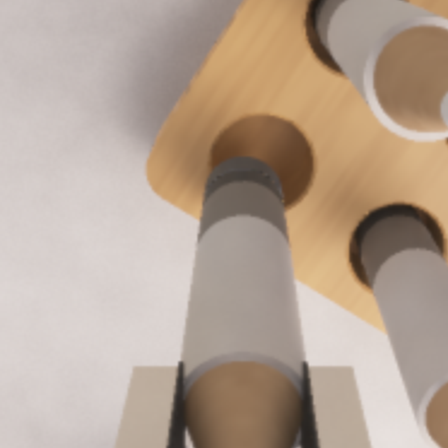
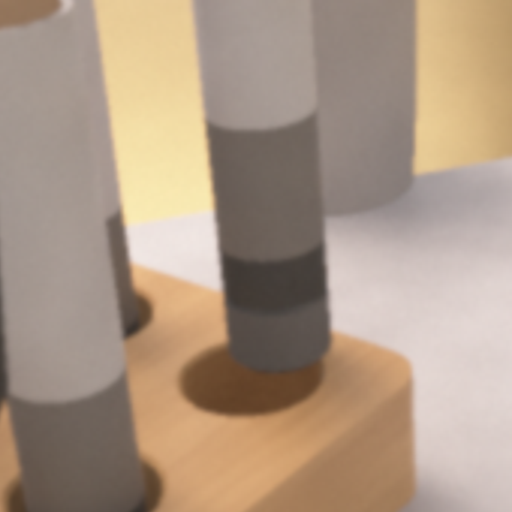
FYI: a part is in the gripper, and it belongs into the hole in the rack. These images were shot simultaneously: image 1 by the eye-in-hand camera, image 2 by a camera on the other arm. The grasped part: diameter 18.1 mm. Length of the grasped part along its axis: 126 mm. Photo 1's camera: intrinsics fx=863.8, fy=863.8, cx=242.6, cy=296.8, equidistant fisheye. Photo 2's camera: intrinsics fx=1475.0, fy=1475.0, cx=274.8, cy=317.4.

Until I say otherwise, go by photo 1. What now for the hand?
Shift the part 4.7 mm to the right and 6.0 mm toward the viewer. Then slide it straight in.
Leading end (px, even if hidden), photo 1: (243, 192)
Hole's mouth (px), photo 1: (262, 165)
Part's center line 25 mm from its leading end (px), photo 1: (243, 227)
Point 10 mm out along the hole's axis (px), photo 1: (263, 176)
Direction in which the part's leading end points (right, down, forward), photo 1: [0.00, -0.40, 0.92]
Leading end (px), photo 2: (280, 348)
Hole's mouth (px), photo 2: (251, 375)
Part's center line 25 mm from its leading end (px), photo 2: (269, 218)
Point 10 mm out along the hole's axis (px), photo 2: (246, 324)
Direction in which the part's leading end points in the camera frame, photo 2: [0.08, 0.87, 0.49]
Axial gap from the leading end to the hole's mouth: 1.6 mm
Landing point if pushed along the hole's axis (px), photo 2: (281, 356)
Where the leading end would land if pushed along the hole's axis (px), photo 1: (243, 190)

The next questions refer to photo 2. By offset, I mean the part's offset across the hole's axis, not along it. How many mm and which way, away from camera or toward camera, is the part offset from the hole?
5.4 mm away from the camera.

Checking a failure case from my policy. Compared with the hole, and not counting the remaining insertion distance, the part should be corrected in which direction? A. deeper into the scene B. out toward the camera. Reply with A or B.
B
